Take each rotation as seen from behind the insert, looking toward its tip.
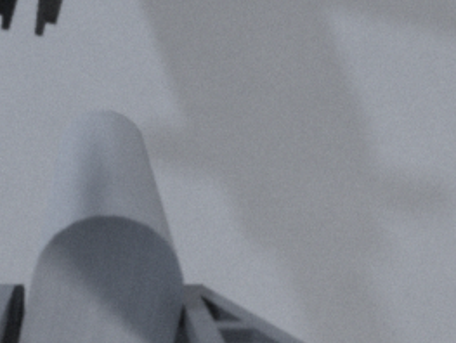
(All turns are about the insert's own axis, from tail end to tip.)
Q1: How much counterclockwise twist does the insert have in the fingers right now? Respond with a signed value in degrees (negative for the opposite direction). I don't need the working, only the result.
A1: -11
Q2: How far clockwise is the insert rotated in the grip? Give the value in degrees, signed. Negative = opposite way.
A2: 11
